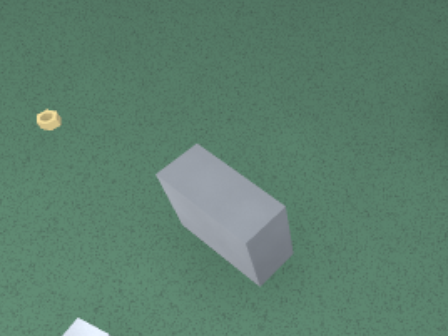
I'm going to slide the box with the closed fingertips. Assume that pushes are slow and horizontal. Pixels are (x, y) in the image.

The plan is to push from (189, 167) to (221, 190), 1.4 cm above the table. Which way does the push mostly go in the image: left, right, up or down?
right

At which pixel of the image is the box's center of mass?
(229, 216)

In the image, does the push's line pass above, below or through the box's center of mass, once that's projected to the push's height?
Above it

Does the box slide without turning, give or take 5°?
No.
